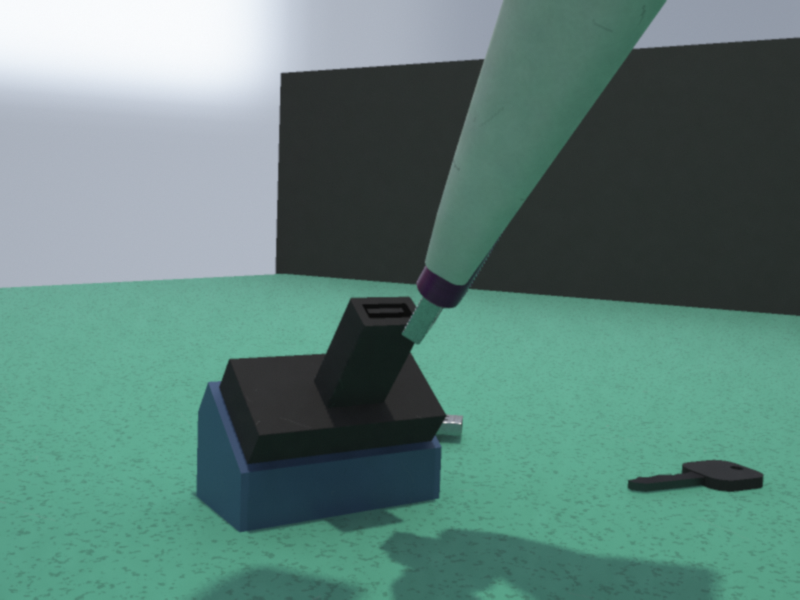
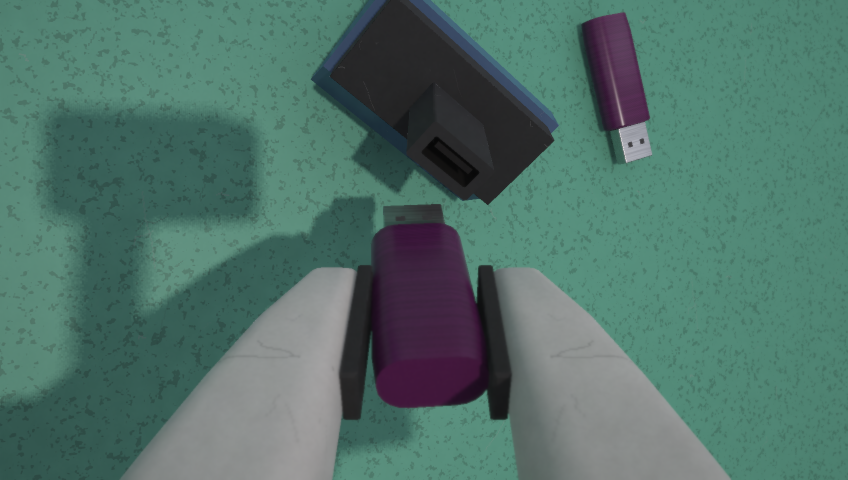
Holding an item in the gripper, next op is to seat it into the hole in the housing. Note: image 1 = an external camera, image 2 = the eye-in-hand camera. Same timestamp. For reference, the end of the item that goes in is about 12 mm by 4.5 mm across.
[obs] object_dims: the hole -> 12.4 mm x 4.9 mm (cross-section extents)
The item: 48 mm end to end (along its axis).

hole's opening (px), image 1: (388, 310)
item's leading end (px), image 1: (418, 328)
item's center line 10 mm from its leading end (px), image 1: (437, 294)
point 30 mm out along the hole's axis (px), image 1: (437, 209)
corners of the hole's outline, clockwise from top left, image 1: (361, 304), (406, 303), (414, 317), (369, 318)
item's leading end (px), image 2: (412, 213)
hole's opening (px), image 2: (450, 162)
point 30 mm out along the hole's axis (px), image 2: (457, 233)
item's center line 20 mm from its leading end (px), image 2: (418, 268)
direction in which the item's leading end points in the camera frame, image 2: [-0.08, -0.52, 0.85]
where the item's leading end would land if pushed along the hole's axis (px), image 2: (412, 200)
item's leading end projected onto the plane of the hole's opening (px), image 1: (408, 347)
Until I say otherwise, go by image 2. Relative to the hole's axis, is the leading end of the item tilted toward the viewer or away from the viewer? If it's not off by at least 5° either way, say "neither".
neither
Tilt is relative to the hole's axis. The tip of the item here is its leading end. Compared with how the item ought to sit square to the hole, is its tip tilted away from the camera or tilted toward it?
Toward it
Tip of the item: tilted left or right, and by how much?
Left by 4.5°
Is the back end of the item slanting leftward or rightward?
It slants rightward.
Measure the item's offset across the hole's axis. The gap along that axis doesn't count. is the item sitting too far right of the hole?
no
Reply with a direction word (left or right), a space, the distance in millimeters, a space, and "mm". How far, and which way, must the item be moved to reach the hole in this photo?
right 8.2 mm
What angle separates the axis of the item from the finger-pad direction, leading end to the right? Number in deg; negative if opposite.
-4.5
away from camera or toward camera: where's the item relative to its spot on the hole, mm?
away from camera, 8.8 mm
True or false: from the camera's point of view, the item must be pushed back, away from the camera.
False
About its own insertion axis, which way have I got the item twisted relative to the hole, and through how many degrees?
Counterclockwise, through 41.1 degrees.
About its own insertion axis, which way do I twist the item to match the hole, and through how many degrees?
Clockwise, through 41.1 degrees.
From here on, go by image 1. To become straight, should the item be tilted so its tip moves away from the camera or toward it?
It should be tilted so its tip moves away from the camera.
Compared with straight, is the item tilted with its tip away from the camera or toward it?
It's tilted with its tip toward the camera.
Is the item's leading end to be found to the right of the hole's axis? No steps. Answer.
yes
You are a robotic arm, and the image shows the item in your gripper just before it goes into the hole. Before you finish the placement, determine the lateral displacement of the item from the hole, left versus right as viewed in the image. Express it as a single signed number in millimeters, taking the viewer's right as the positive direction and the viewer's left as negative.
+8.0 mm
